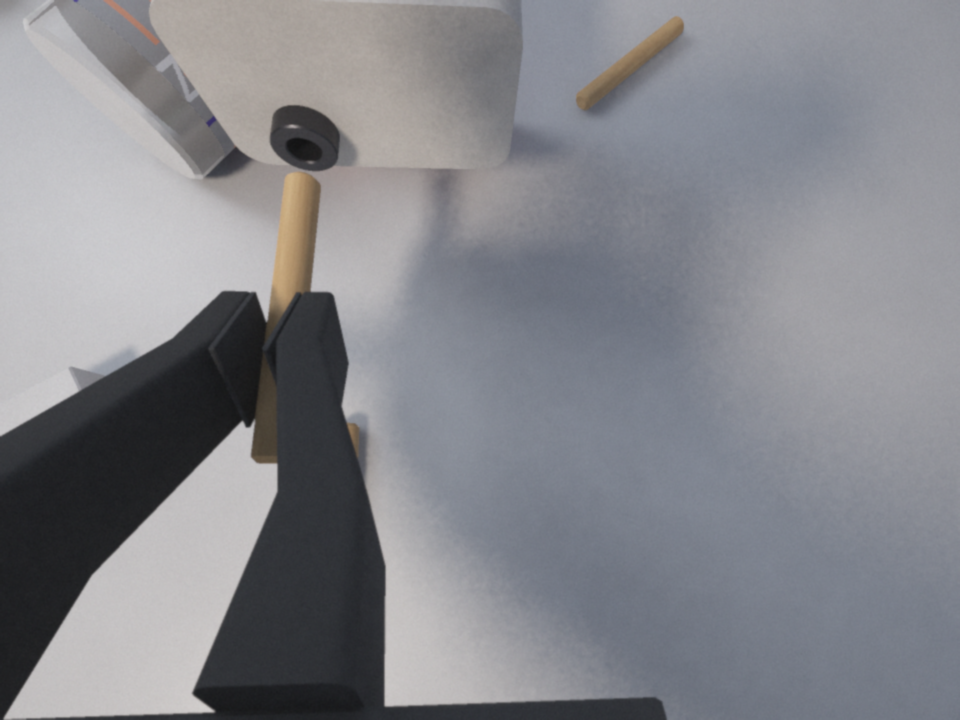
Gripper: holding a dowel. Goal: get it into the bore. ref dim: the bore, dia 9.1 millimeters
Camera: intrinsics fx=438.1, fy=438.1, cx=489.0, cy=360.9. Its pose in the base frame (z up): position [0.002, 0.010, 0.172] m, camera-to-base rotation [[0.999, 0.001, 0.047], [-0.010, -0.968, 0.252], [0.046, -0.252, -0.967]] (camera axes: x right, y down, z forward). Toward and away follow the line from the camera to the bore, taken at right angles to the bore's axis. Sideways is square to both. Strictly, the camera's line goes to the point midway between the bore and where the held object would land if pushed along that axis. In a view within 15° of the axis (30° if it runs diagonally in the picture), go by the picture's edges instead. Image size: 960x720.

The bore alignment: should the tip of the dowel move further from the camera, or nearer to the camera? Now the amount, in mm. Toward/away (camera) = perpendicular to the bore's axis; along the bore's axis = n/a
2 mm further
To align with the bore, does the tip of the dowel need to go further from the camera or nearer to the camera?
Further
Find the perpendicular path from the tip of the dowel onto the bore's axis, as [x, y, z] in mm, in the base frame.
[-1.4, 0.0, -1.9]
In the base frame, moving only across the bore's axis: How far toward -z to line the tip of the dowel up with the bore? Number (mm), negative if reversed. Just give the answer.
2
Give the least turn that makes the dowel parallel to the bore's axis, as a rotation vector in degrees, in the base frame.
[0, 0, 0]
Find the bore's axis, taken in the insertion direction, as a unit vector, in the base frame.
[0.00, 1.00, 0.00]
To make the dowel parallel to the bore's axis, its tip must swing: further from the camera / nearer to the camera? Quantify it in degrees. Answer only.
0°
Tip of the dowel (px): [303, 179]
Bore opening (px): [304, 151]
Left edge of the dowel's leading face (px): [291, 175]
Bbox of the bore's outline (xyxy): [286, 138, 322, 162]
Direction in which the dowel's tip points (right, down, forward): [-0.01, -0.97, 0.25]
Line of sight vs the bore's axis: 53°
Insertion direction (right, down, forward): [-0.01, -0.97, 0.25]
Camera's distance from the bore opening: 14.2 cm
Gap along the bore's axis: 10 mm
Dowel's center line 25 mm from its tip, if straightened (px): [294, 265]
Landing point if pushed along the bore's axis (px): [307, 146]
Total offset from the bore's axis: 2 mm
